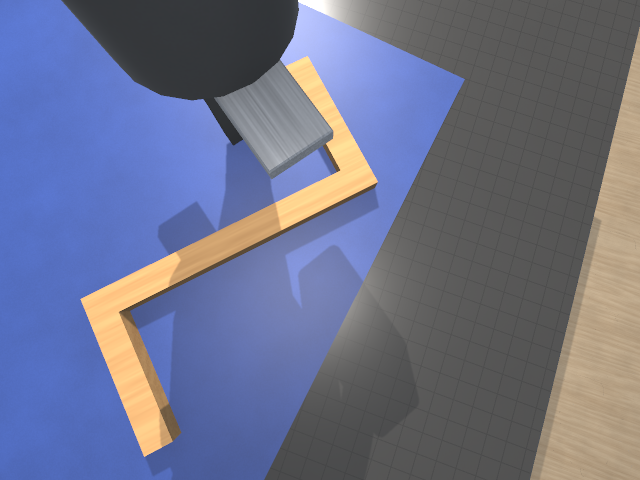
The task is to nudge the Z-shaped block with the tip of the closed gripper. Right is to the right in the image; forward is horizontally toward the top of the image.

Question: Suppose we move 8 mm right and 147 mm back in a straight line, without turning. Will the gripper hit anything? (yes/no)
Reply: yes
